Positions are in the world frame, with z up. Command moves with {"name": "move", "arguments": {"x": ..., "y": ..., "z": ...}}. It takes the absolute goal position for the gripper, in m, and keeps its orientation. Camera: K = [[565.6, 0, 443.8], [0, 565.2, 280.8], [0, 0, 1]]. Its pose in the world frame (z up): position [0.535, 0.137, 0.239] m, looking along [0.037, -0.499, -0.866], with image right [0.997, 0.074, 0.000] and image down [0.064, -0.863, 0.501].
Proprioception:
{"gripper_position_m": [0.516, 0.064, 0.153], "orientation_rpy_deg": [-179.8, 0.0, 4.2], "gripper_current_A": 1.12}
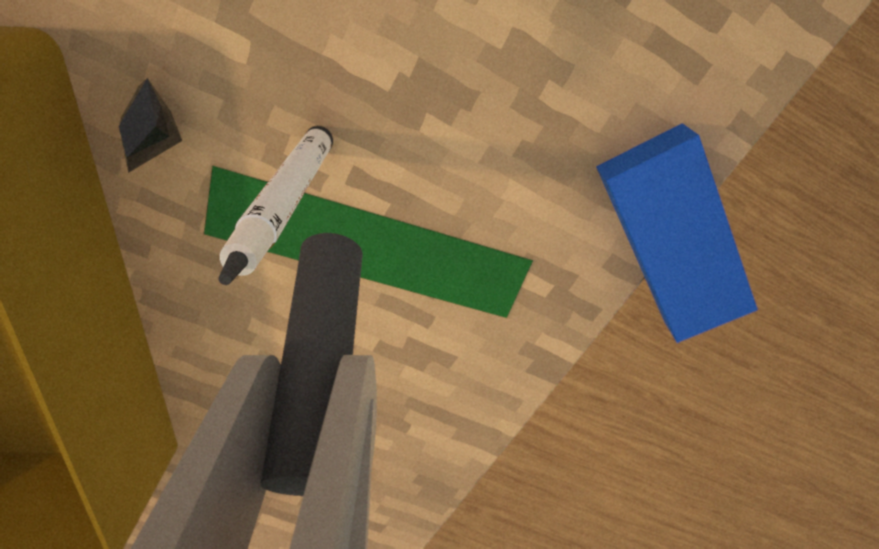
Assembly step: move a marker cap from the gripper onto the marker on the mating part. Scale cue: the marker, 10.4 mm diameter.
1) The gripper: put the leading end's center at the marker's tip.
{"name": "move", "arguments": {"x": 0.489, "y": 0.051, "z": 0.147}}

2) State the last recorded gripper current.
1.12 A

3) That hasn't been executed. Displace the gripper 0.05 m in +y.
{"name": "move", "arguments": {"x": 0.516, "y": 0.114, "z": 0.153}}
